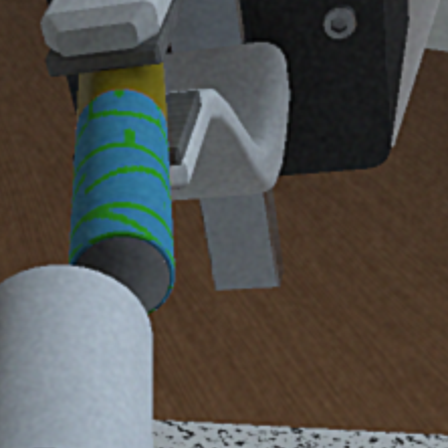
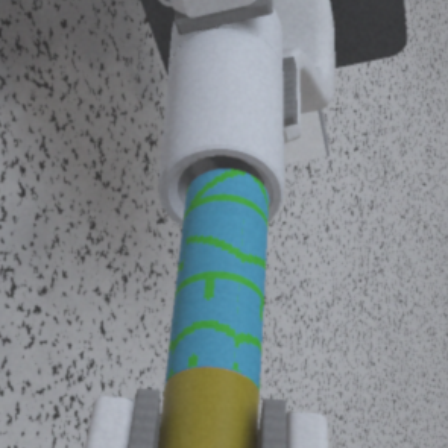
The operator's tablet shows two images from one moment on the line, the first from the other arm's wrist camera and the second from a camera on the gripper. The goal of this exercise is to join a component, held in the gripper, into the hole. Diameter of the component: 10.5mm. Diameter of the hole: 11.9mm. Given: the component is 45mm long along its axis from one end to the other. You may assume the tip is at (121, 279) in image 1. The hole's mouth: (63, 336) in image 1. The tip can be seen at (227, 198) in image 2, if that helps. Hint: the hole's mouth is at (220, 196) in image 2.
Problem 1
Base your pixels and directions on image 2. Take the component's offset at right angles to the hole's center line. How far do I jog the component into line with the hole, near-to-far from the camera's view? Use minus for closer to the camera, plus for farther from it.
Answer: +5.8 mm
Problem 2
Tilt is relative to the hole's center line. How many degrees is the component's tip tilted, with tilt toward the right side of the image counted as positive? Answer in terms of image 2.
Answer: 2°
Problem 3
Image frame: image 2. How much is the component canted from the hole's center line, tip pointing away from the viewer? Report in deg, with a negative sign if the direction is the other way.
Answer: -1
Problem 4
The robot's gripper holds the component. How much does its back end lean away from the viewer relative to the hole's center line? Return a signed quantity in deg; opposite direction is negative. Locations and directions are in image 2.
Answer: +1
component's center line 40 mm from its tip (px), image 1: (121, 88)
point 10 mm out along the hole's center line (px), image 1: (67, 272)
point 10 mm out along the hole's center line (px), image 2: (218, 252)
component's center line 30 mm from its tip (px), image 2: (211, 400)
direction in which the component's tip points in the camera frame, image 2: [0.07, -0.87, 0.49]
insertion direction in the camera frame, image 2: [0.04, -0.86, 0.51]
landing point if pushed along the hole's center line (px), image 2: (228, 163)
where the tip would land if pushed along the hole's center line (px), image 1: (120, 320)
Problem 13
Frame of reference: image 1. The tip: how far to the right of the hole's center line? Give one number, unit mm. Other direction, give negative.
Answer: +5.4
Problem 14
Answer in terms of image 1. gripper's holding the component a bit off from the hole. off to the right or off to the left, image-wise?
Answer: to the right
